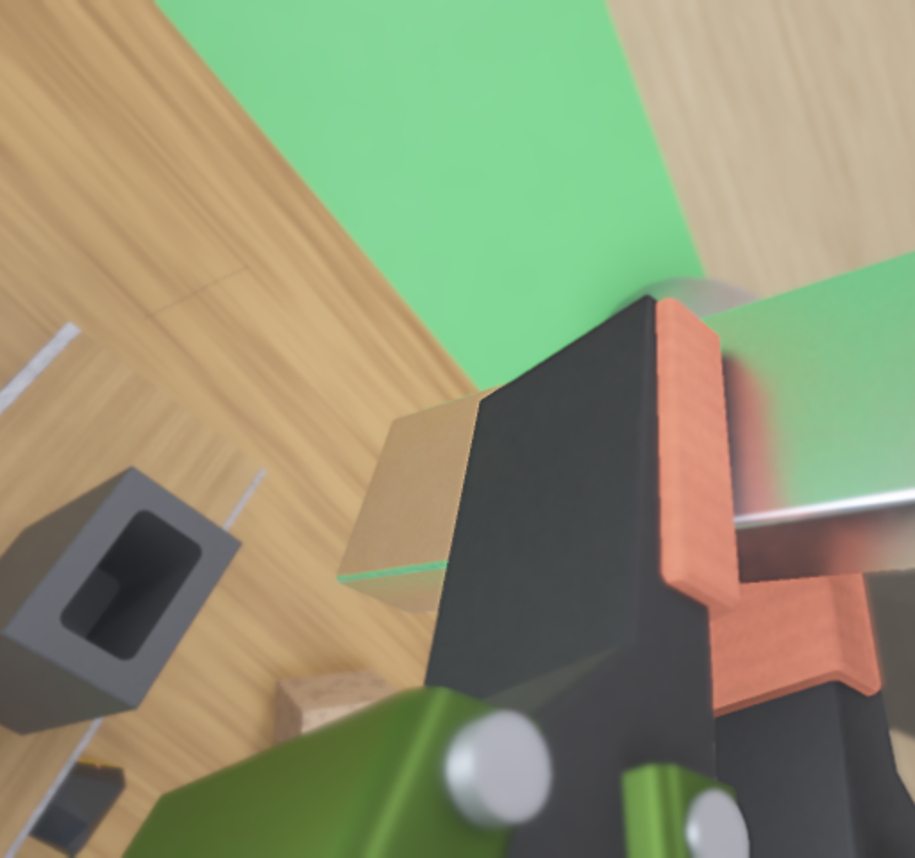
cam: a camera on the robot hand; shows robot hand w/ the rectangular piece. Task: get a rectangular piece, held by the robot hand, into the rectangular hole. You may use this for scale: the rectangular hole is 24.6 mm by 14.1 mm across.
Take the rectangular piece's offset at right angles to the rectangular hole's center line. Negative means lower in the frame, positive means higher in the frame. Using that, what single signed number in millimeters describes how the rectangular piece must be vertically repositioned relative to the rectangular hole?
+4.9 mm

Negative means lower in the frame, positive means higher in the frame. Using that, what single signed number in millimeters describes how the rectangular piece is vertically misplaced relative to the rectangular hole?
-4.9 mm

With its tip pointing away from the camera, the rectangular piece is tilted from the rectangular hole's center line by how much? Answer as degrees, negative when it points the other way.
+4

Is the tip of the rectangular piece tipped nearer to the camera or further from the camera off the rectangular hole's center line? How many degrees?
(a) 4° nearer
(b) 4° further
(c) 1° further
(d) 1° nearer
b

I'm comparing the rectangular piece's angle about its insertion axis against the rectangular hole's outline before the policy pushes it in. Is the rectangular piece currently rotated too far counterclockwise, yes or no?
Yes.

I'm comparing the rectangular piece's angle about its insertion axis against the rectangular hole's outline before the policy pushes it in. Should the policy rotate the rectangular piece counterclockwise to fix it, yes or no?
No.

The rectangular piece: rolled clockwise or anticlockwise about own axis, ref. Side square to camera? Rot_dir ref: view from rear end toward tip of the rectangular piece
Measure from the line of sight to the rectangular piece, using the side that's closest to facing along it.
clockwise

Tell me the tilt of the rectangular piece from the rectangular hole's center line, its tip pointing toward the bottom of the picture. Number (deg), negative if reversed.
-5

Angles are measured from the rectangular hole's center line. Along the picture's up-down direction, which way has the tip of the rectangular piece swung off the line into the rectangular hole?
Upward

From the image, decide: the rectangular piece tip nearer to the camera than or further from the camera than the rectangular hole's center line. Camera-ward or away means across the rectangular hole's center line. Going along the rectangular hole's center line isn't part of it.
nearer

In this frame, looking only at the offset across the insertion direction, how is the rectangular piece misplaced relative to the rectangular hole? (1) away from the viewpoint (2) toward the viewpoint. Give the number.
2
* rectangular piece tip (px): (403, 514)
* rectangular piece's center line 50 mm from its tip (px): (728, 446)
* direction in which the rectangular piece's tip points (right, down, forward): [-0.74, 0.18, 0.64]
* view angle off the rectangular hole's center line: 24°
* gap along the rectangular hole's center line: 79.4 mm
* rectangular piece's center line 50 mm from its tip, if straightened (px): (733, 392)
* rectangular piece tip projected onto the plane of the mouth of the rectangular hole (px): (126, 616)
